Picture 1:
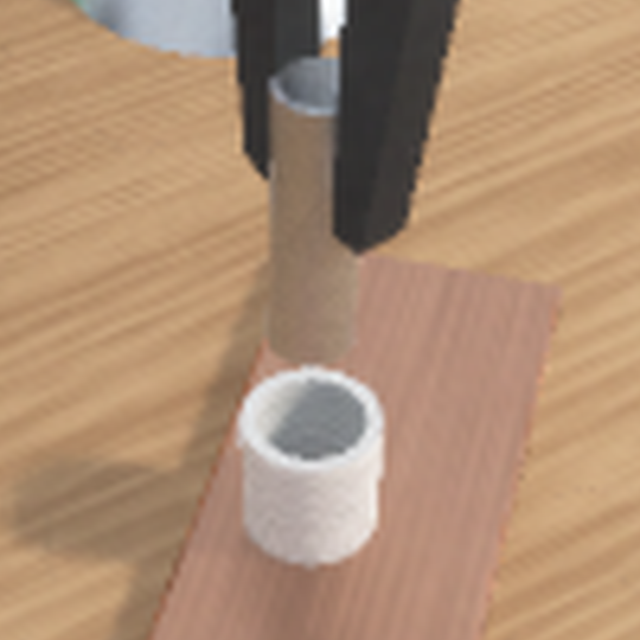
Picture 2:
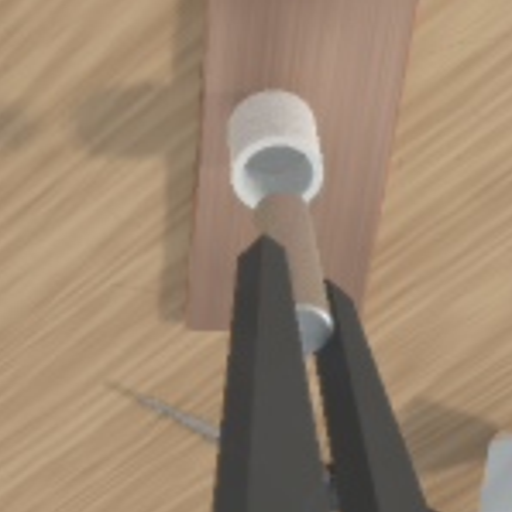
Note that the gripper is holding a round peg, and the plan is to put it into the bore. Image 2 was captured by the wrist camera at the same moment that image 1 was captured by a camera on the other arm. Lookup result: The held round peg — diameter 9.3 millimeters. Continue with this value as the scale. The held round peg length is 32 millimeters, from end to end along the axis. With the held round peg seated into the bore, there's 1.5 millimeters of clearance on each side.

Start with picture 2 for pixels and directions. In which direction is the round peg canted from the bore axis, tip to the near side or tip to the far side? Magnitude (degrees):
2° to the far side

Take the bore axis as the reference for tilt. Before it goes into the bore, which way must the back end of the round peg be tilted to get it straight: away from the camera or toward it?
The back end must be tilted 2° away from the camera.

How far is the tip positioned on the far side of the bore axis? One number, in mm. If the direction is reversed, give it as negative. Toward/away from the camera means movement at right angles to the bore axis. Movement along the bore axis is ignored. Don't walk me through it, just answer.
0

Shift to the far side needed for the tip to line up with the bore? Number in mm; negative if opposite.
0
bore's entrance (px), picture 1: [311, 418]
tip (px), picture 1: [310, 339]
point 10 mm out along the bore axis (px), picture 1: [313, 353]
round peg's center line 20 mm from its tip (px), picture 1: [317, 187]
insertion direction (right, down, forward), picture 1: [0.01, 0.68, 0.74]
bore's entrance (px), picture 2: [277, 175]
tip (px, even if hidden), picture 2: [280, 213]
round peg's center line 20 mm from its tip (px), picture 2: [292, 283]
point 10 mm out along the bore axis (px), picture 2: [282, 208]
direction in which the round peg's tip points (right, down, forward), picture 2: [0.00, -0.56, 0.83]
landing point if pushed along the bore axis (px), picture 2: [275, 174]
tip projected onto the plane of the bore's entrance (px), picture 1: [308, 416]
